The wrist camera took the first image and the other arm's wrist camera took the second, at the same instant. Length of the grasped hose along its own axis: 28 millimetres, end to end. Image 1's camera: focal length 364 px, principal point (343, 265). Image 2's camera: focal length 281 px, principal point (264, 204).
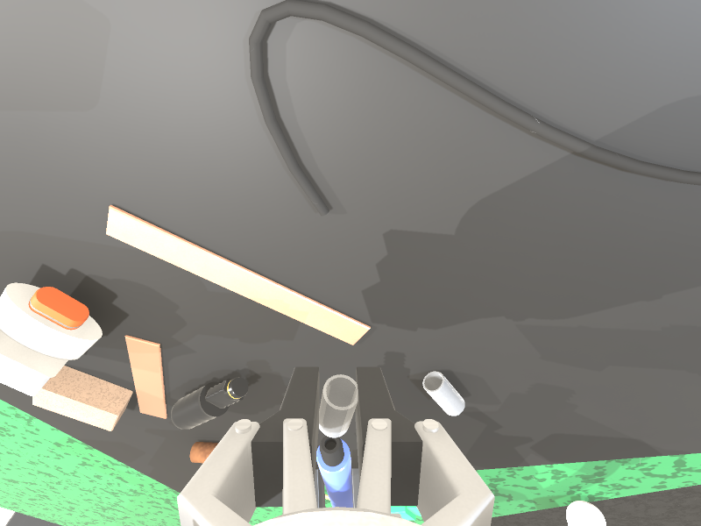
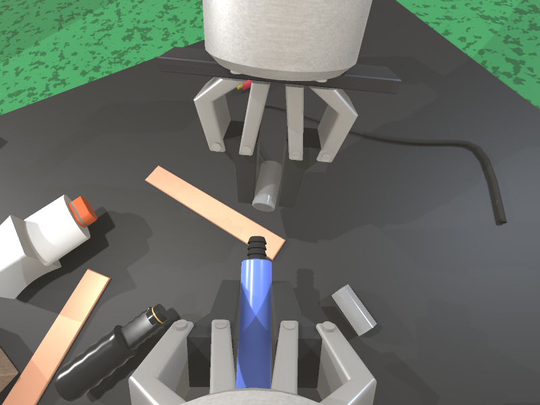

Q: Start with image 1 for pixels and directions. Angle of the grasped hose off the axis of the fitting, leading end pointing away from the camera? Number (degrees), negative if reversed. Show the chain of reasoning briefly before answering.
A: Leading end at (333, 421)
20 mm back along its center line: (339, 400)
If it were straight, that would be at (328, 398)
The difference has a component of 4.5 px towards the camera
At about 2.56 px/mm, that's 4.5 / 2.56 = 1.8 mm
Its back end leans asin(1.8 / 20) = 5° that way, so its leading end points away from the camera
Answer: 5

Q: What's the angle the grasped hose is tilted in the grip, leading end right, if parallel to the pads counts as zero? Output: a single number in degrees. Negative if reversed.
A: -6

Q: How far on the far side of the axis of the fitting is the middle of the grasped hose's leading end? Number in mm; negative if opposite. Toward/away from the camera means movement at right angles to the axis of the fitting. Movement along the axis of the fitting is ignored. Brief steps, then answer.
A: Image 1: leading end at (333, 421), fitting at (330, 443)
Image 2: leading end at (263, 207), fitting at (257, 238)
Let g be the gap along the axis, d the offset away from image 1's camera, and s the offset to the right in image 1
s ≈ 3.3 mm
In image 1 it looks 7.7 mm out along the axis: 0.36 g + 0.93 d - 0.02 s = 7.7
In image 2 it looks 17.7 mm out along the axis: 0.96 g - 0.27 d - 0.07 s = 17.7
Solving: g = 19.0 mm, d = 1.0 mm
Answer: 1.0

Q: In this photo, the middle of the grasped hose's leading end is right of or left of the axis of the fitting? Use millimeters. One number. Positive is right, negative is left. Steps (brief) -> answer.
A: Leading end at (333, 421), fitting at (330, 443)
Gap along the axis ≈ 18.9 mm
Pushed straight on, it lands at (337, 439)
Its miss has a component of 7.6 px right
Scale that way ≈ 2.28 px/mm
Offset = 7.6 / 2.28 = 3.3 mm
Answer: 3.3
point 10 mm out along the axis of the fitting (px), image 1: (328, 434)
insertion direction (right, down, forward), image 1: [0.07, 0.72, 0.69]
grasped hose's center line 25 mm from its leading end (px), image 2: (271, 169)
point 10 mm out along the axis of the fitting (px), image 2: (257, 220)
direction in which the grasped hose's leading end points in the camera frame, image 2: [-0.20, 0.92, -0.35]
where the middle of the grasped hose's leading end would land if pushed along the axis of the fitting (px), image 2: (262, 239)

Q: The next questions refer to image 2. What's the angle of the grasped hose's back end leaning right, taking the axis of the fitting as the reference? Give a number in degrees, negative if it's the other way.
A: 11

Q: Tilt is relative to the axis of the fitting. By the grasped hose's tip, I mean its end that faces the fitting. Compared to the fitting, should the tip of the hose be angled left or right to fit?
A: Right.
